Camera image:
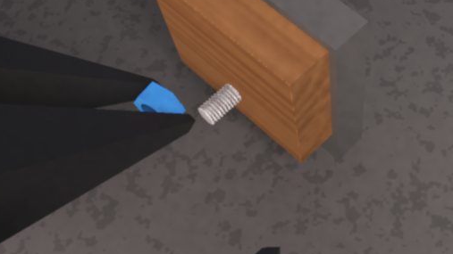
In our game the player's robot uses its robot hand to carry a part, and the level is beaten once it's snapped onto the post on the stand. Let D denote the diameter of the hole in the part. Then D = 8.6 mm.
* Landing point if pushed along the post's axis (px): (190, 79)
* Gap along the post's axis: 9.4 mm
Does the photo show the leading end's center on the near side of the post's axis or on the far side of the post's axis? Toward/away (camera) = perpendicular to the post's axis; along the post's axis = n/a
Near side
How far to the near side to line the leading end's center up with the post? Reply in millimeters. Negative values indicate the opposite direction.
-20.8
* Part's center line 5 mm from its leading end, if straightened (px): (154, 108)
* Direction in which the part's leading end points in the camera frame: [0.51, -0.73, 0.45]
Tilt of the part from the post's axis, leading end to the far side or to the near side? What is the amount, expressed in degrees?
10° to the far side
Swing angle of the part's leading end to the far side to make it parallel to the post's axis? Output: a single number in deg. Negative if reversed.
-10
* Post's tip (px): (205, 116)
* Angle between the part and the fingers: 44°
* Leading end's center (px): (167, 98)
